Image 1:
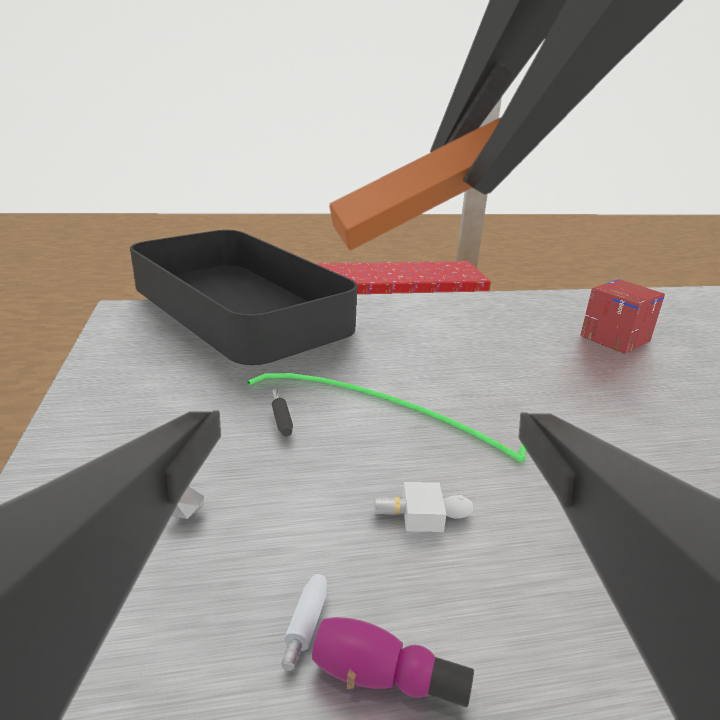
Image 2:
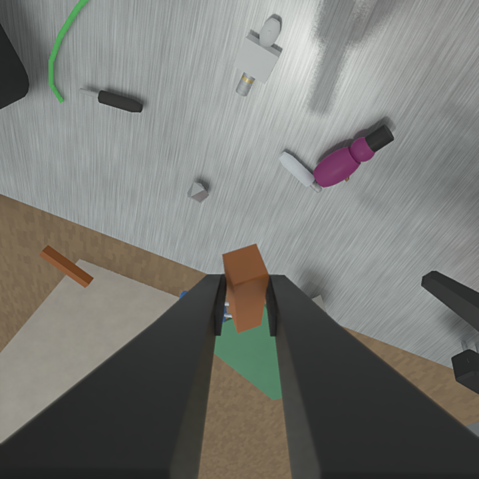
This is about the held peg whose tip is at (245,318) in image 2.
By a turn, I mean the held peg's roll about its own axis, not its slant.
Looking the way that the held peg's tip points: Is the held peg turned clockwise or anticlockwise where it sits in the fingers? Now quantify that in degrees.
anticlockwise, 20 degrees
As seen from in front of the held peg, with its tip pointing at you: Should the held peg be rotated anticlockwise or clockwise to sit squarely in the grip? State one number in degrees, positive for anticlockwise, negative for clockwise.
+20
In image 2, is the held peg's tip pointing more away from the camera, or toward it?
away
